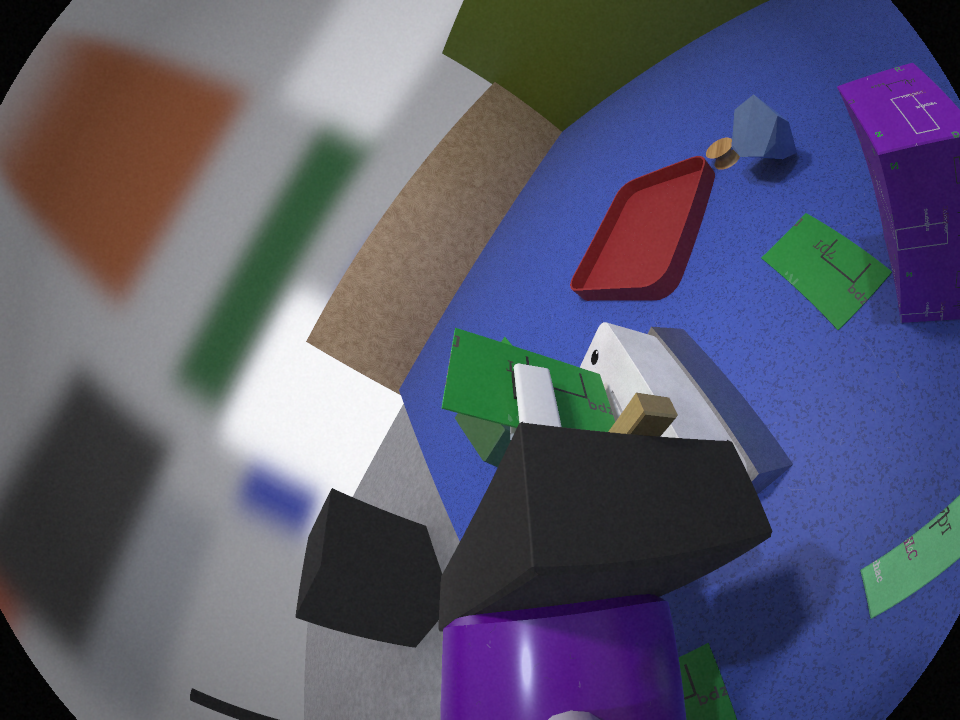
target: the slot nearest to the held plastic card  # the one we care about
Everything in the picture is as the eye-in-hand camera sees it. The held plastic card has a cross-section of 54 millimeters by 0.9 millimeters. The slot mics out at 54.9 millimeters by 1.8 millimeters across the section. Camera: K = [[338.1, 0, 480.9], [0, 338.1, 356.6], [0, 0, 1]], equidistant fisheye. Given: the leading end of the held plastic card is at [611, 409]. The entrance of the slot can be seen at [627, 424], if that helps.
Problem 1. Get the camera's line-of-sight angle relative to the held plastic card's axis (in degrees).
56 deg
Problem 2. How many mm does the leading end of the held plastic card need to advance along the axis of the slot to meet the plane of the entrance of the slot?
8.6 mm
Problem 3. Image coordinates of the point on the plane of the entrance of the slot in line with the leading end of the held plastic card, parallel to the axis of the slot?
[624, 411]
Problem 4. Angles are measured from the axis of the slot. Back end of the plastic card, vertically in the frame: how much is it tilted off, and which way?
5°, up
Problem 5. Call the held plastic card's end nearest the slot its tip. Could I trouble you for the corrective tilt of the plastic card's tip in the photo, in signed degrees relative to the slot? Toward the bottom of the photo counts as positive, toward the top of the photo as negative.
-5°
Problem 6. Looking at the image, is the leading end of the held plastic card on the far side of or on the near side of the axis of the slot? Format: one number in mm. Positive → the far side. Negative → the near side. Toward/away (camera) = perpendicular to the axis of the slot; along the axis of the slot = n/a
5.3
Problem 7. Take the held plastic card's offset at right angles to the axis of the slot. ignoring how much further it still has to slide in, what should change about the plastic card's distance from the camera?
make it closer
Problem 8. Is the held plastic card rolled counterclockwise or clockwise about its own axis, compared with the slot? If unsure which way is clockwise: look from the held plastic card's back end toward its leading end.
clockwise
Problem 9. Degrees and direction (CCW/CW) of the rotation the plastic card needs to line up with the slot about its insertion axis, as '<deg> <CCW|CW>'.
6 CCW
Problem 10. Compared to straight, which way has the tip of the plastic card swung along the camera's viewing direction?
Away from the camera
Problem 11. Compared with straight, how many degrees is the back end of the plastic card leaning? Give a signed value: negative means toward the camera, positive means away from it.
-3°
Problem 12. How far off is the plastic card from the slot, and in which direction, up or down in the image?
6.4 mm up
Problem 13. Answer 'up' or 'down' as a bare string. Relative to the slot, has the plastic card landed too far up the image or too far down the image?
up
